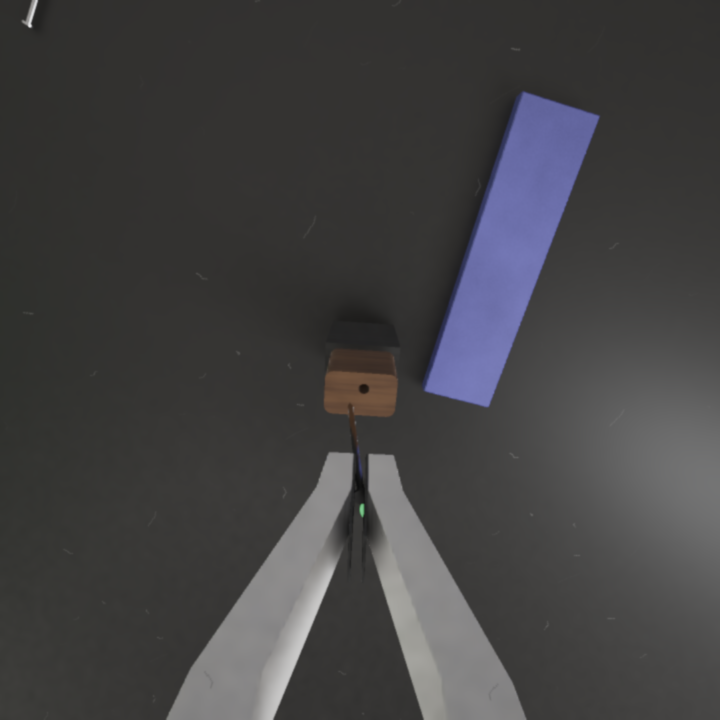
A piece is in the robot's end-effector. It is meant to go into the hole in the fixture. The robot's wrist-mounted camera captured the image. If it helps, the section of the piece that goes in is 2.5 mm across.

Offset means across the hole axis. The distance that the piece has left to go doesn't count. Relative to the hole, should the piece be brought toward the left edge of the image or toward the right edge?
It should be brought toward the right edge.
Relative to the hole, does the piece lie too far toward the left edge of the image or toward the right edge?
It lies too far toward the left edge.
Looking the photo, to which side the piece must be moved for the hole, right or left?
Right
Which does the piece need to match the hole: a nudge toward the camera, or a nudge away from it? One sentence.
It needs a nudge toward the camera.
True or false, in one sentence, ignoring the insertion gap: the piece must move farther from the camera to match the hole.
False, it must not move farther from the camera.
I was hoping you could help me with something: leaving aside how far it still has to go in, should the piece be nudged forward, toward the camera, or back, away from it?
forward
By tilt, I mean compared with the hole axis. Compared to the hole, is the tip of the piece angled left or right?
Left.
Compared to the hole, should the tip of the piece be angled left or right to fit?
Right.
